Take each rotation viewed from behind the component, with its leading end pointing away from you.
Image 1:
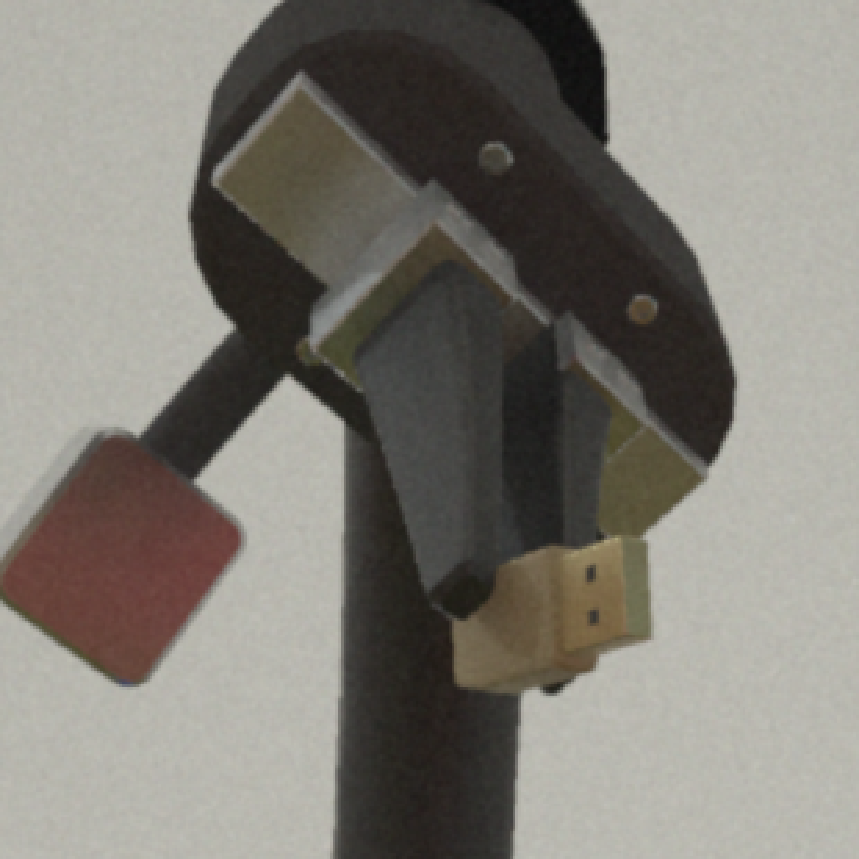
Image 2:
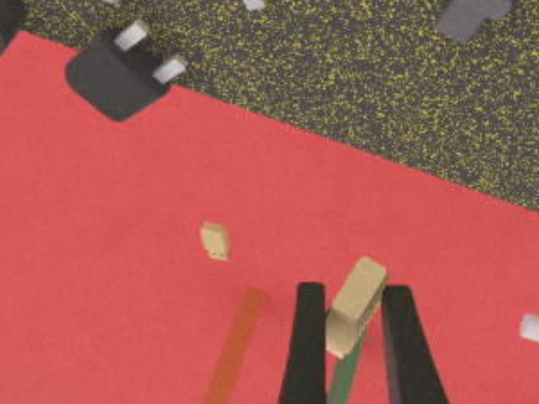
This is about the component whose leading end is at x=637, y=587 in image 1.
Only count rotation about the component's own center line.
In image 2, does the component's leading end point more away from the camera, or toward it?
away

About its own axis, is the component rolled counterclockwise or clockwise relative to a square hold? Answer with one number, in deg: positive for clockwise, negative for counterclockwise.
30
